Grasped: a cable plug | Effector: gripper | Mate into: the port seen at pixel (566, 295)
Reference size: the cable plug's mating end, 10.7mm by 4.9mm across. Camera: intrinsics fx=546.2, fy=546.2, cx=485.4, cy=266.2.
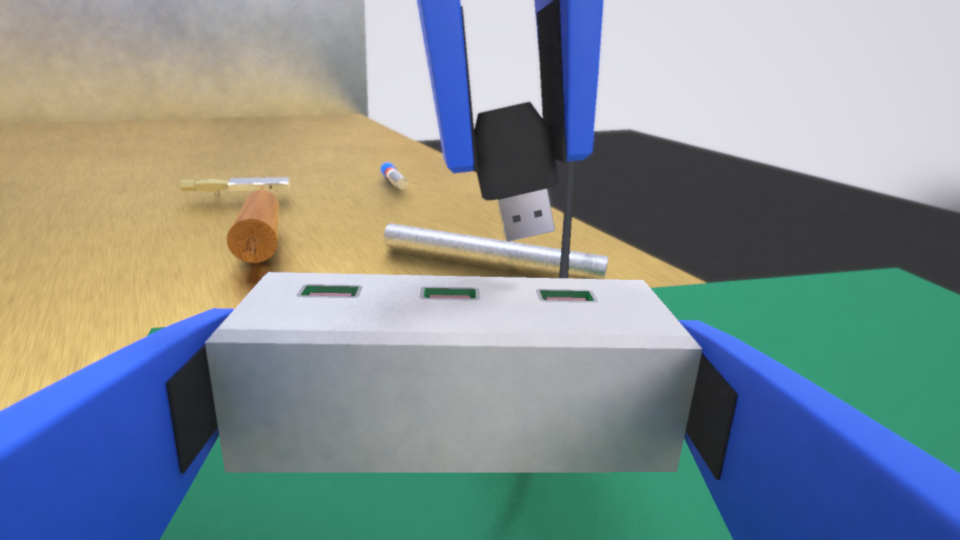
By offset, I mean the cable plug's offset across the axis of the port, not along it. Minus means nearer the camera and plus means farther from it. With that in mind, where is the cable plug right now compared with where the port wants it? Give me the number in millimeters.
+4 mm
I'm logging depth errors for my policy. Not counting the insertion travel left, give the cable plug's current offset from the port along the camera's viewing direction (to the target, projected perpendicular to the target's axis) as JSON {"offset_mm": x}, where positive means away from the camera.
{"offset_mm": 4}
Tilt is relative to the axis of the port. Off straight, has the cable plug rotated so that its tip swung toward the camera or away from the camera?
Toward the camera
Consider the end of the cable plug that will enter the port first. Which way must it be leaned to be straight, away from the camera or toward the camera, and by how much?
Away from the camera, 4°
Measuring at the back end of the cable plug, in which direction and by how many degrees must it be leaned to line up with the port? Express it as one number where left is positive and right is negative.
-15°
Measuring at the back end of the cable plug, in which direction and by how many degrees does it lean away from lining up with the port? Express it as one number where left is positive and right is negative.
+15°
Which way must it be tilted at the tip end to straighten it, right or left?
left
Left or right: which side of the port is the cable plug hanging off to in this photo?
left
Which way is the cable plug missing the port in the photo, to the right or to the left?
It's missing it to the left.
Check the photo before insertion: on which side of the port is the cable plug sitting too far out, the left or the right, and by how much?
The left, 9 mm
